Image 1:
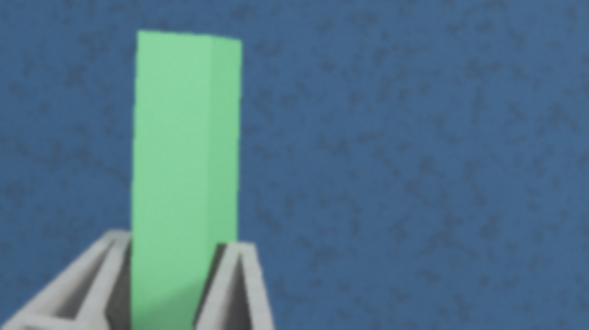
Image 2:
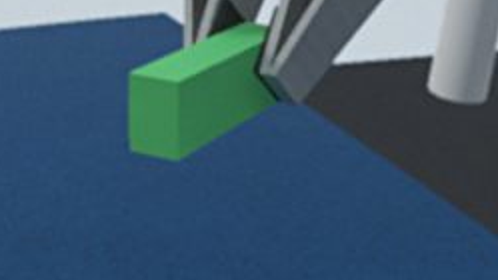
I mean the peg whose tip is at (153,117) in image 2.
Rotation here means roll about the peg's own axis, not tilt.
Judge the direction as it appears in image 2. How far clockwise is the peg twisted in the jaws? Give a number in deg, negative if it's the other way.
0

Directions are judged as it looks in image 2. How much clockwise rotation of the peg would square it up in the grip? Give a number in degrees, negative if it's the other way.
0

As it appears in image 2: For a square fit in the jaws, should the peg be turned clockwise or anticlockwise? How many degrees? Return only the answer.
0 degrees

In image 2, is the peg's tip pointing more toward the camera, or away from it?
Toward
